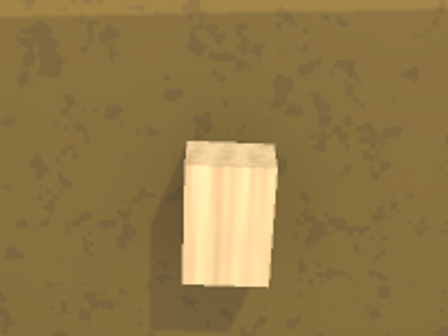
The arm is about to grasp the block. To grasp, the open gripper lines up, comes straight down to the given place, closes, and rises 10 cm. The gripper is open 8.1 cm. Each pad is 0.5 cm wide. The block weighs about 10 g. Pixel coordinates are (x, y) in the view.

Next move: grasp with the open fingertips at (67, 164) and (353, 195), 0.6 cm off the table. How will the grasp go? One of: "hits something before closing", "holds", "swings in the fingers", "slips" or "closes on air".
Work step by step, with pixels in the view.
Way in: clear.
The fingers overlap it by 1.2 cm from their tips.
Width at the pads: 2.4 cm
Once gripped, the pads press on it about 5° from head-on.
Weight: about 10 g
Center of mass: (228, 214), 0.9 cm horizontally from the middle of where it's gripped
The pads can hold that.
Answer: holds
